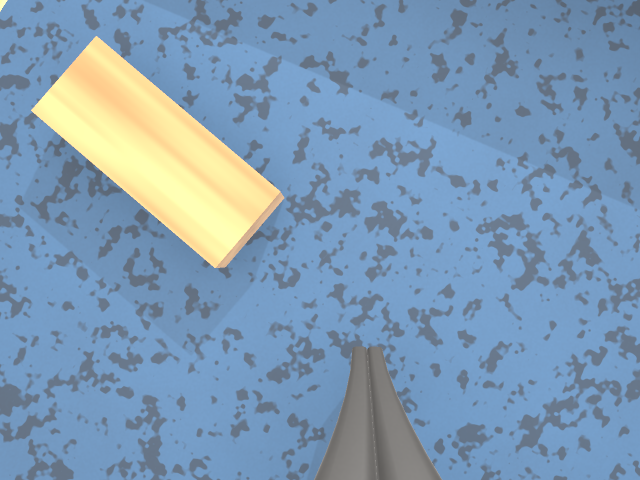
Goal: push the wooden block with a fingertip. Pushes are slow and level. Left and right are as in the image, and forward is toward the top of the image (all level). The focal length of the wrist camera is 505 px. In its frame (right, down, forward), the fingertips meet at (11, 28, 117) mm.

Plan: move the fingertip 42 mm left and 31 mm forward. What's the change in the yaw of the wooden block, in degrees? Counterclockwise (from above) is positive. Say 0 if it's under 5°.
-10
